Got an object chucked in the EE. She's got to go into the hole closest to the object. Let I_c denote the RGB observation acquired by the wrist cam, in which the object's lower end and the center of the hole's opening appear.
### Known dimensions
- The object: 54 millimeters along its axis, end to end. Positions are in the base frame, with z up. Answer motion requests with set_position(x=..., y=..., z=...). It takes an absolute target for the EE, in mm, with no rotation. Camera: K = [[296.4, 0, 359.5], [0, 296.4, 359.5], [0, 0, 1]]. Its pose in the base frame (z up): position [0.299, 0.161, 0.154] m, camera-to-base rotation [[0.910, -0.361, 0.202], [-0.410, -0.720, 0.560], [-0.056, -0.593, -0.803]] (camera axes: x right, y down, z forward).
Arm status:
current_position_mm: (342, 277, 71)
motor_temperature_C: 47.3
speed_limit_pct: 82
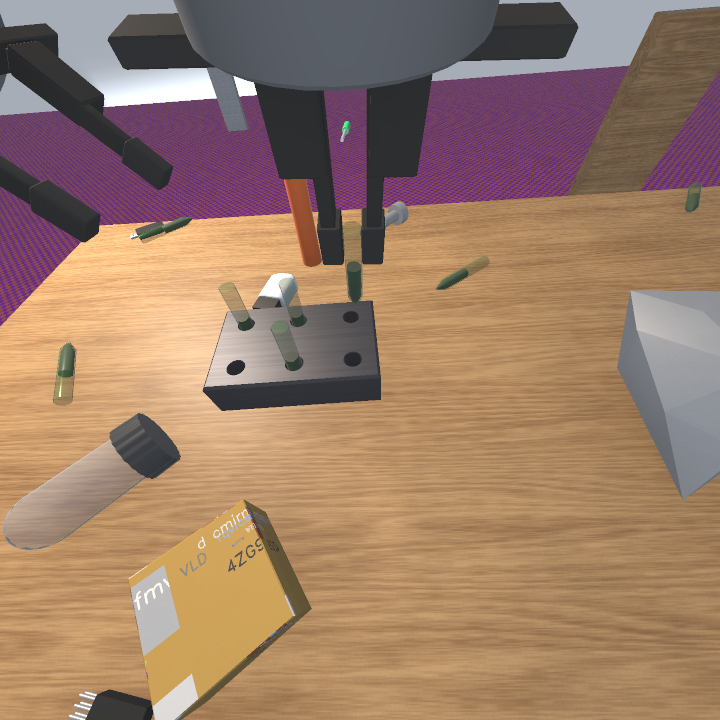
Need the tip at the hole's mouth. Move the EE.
set_position(x=338, y=277, z=62)
